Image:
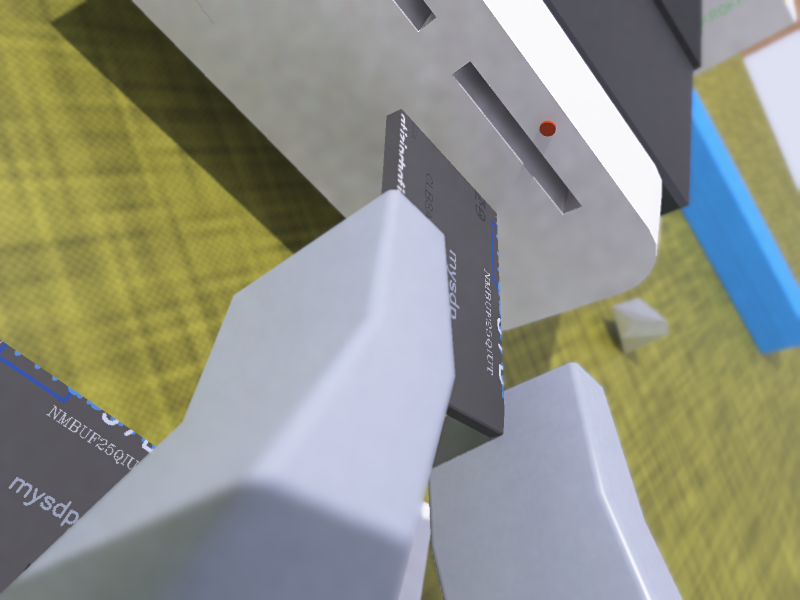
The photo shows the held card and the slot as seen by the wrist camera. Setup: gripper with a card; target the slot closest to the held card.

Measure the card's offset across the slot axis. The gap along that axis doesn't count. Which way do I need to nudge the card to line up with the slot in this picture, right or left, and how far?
Right, 7.5 mm

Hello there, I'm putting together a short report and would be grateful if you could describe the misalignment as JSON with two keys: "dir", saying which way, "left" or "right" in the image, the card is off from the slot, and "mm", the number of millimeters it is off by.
{"dir": "left", "mm": 7.5}

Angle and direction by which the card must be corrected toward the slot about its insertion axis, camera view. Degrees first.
12° counterclockwise

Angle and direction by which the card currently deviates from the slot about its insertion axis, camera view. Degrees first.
12° clockwise

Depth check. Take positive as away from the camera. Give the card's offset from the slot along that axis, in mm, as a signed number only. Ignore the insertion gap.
+3.3

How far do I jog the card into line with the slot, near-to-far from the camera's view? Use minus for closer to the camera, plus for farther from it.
-3.3 mm

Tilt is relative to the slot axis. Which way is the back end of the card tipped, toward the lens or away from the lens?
Away from the lens

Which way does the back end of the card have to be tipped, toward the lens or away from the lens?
Toward the lens

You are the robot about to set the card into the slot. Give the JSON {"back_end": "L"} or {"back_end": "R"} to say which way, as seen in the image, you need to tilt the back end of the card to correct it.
{"back_end": "L"}

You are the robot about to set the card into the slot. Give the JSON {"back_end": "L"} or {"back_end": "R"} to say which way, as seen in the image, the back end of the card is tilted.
{"back_end": "R"}

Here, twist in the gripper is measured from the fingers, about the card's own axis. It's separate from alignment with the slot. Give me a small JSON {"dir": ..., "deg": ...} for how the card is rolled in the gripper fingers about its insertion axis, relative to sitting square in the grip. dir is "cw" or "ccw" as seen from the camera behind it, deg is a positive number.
{"dir": "cw", "deg": 7}

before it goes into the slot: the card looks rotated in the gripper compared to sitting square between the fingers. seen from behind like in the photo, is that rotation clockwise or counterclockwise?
clockwise

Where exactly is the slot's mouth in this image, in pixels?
(519, 143)

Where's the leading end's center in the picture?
(447, 168)

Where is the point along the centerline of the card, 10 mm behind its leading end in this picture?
(446, 233)

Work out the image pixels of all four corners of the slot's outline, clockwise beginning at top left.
(451, 74), (470, 61), (582, 206), (562, 214)

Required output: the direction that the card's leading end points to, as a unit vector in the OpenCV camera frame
[0.04, -0.88, 0.47]

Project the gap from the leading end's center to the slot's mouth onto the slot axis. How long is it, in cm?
0.60 cm

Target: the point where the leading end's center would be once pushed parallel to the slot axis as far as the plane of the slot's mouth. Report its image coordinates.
(459, 142)

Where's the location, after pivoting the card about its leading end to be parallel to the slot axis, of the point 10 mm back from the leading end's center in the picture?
(424, 216)
